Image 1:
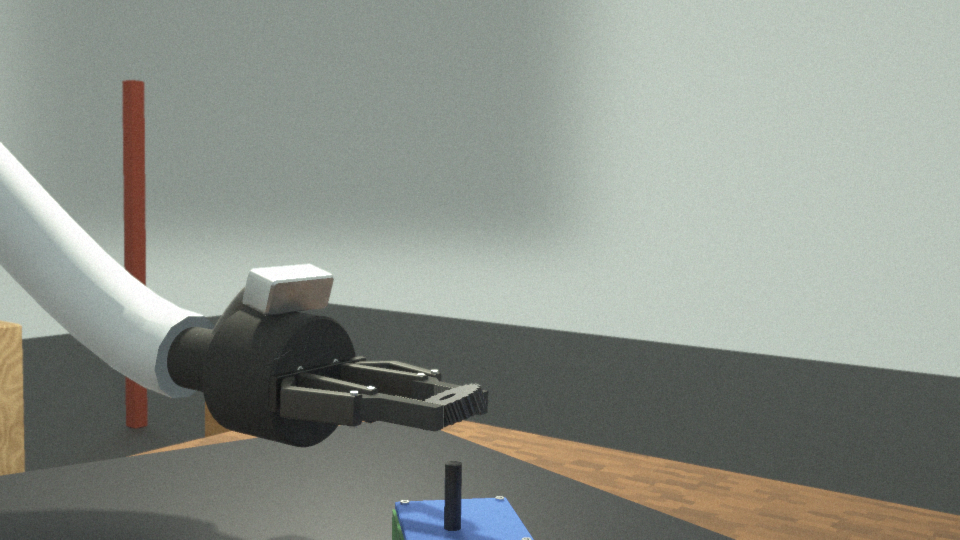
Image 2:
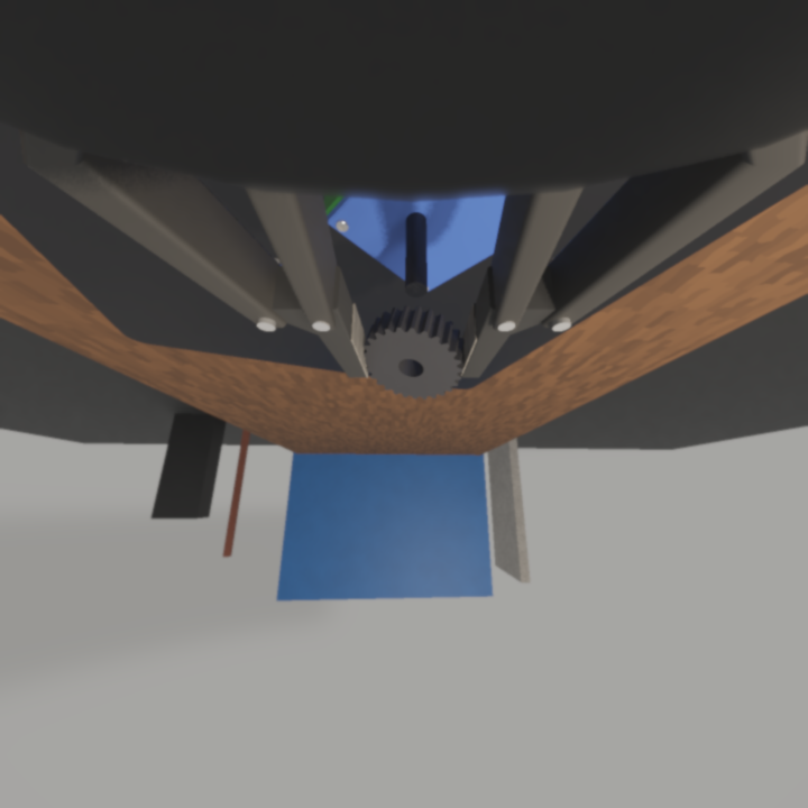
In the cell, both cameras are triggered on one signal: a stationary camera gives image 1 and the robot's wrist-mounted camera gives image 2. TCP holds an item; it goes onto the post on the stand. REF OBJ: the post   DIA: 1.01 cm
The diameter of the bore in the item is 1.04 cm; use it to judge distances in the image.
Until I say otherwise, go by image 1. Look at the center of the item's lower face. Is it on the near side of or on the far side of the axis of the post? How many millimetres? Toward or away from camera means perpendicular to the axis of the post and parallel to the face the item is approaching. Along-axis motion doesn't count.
0 mm
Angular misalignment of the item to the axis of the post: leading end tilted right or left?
right
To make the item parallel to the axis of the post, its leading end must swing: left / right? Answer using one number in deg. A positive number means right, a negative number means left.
-21
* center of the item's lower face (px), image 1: [454, 416]
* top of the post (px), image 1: [453, 463]
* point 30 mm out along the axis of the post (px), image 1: [454, 412]
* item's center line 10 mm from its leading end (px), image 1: [448, 400]
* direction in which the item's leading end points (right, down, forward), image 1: [0.33, 0.94, 0.08]
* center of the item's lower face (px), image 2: [416, 347]
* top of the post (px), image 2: [416, 290]
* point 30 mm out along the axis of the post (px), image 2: [416, 351]
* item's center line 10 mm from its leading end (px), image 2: [411, 364]
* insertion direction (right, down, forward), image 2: [0.00, -0.96, 0.28]
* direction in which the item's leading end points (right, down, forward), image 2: [0.19, -0.82, 0.55]
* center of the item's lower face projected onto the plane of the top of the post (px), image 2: [416, 290]
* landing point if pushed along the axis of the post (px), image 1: [453, 463]
